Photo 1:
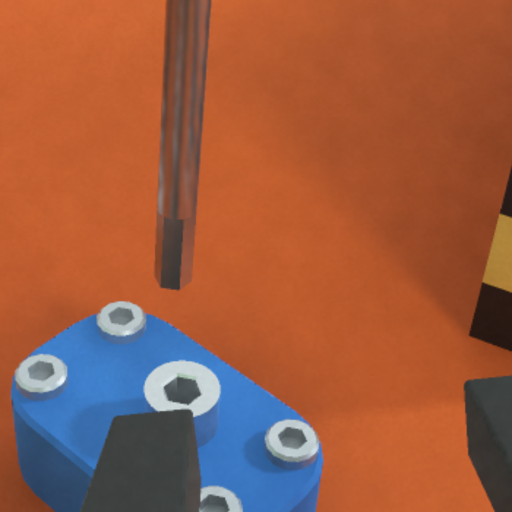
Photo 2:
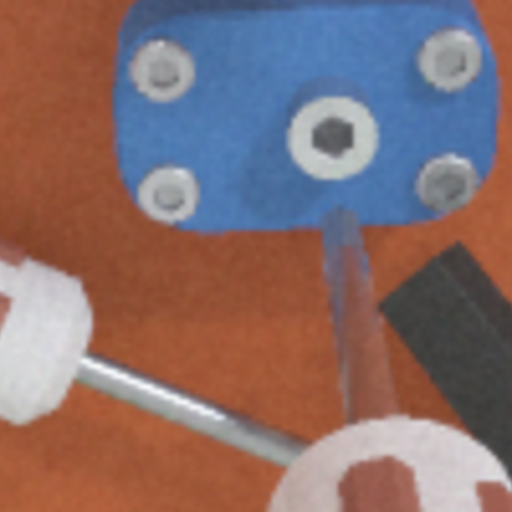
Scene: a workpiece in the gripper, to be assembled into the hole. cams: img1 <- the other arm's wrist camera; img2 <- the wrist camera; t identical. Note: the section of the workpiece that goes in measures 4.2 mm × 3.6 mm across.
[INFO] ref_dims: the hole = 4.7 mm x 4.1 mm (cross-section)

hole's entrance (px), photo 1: (182, 388)
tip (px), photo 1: (172, 280)
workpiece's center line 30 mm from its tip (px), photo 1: (186, 37)
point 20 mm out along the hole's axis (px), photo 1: (185, 264)
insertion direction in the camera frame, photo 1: [-0.05, 0.77, 0.63]
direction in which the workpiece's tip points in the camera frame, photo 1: [-0.08, 0.79, 0.61]
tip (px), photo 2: (339, 224)
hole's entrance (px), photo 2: (333, 138)
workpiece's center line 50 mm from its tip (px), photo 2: (383, 480)
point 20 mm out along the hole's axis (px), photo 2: (346, 218)
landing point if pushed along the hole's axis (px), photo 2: (327, 151)
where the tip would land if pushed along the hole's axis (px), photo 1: (170, 392)
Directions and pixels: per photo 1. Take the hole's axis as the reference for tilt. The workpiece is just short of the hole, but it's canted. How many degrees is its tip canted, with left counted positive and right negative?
+2°
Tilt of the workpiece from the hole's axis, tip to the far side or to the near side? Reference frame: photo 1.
near side
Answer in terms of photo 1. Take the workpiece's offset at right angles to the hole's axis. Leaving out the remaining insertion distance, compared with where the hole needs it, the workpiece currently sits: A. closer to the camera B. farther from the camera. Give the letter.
A
